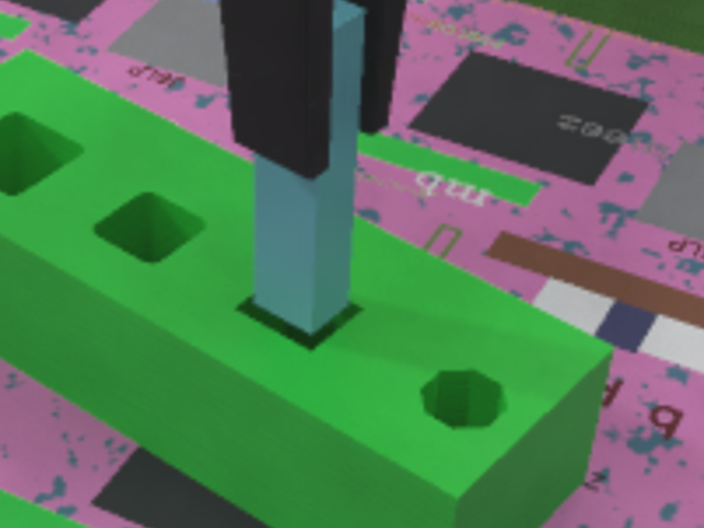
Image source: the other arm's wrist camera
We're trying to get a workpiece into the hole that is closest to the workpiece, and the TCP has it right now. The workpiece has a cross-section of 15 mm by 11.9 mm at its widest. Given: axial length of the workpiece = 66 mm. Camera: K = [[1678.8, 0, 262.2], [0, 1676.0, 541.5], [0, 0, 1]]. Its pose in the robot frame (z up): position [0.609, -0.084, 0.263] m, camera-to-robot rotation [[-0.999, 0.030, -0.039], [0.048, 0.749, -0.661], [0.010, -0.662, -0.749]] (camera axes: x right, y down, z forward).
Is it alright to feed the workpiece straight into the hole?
Yes. It's lined up and straight, so guide it straight in.
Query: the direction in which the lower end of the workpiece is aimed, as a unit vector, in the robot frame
[0.00, 0.00, -1.00]
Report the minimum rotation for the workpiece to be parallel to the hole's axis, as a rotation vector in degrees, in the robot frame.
[0, 0, 0]
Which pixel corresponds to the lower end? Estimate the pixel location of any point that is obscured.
[301, 304]
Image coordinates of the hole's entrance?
[299, 308]
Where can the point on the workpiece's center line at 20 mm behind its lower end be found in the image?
[303, 224]
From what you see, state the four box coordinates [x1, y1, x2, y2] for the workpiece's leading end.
[253, 274, 348, 334]
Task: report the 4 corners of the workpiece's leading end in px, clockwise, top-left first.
[253, 303], [291, 274], [348, 304], [311, 334]
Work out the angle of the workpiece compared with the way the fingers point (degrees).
0.5
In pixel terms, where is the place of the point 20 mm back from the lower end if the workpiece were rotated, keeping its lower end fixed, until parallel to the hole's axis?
[303, 224]
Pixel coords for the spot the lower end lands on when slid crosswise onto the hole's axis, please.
[299, 301]
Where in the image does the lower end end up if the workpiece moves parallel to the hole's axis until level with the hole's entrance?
[300, 310]
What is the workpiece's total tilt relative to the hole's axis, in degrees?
0.3
